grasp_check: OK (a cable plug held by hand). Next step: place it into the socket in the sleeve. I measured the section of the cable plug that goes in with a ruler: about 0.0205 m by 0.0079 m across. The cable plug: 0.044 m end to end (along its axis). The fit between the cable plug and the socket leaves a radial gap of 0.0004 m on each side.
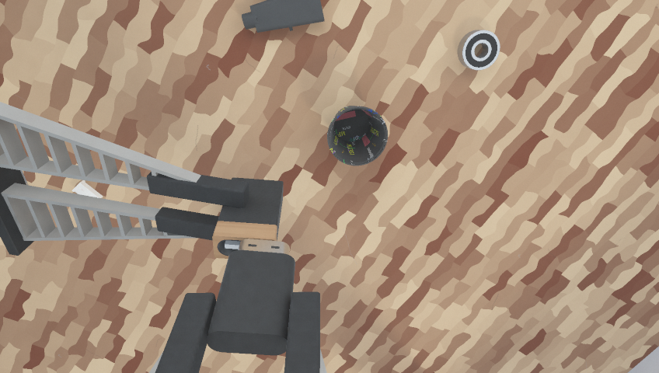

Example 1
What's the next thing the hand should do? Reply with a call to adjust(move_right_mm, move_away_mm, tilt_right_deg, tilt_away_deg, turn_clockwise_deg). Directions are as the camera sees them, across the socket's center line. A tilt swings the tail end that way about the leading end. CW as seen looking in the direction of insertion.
adjust(-8.2, 6.1, 0, 0, -1)
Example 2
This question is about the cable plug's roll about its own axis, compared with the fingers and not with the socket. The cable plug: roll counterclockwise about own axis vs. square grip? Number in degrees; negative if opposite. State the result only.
-7
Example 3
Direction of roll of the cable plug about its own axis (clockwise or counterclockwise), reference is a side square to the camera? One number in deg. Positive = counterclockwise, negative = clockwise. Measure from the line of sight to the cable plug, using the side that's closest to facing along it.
5
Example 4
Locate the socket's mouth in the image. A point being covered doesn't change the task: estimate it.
(244, 248)
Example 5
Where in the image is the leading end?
(264, 246)
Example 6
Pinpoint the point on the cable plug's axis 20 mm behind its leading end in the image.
(258, 285)
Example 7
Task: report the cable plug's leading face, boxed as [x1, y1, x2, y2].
[239, 238, 289, 254]
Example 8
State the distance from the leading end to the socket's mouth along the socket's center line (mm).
2.7
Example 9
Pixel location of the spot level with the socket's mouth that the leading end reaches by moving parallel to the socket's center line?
(265, 242)
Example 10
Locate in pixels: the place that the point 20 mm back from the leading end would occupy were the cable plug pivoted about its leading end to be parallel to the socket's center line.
(258, 285)
